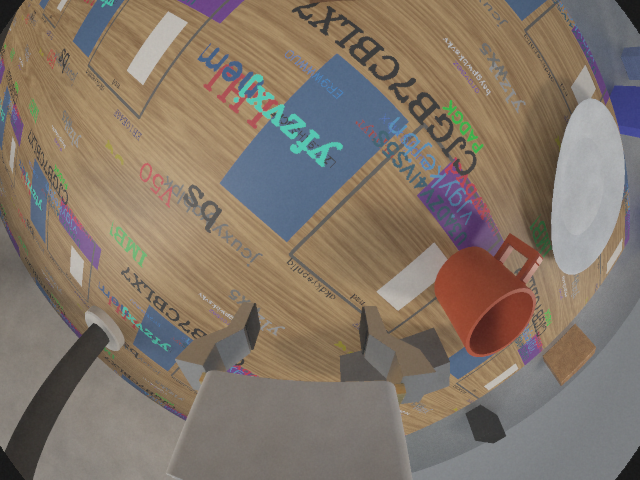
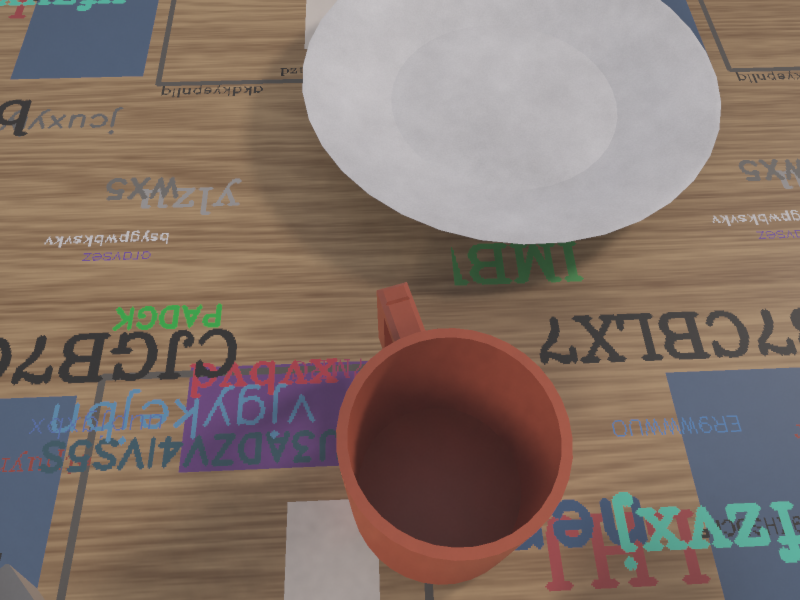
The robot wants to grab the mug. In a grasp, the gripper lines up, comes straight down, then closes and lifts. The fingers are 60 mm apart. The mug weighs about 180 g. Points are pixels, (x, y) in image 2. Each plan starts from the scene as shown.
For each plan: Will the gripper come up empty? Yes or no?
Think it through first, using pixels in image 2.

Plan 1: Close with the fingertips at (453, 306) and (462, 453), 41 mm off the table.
Way in: clear.
The fingers overlap it by 34 mm from their tips.
Width at the pads: 7 mm
Once gripped, the pads press on it about 10° from head-on.
Weight: about 180 g
Center of mass: (438, 453), 29 mm horizontally from the middle of where it's gripped
The pads can hold that.
Answer: No

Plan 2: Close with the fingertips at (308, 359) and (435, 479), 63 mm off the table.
Way in: clear.
The fingers overlap it by 12 mm from their tips.
Width at the pads: 10 mm
Once gripped, the pads press on it about 10° from head-on.
Weight: about 180 g
Center of mass: (438, 453), 31 mm horizontally from the middle of where it's gripped
The pads can hold that.
Answer: No

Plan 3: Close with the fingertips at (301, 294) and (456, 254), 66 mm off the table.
Way in: clear.
Between the pads: nothing. They close 2 mm short of it.
Answer: Yes
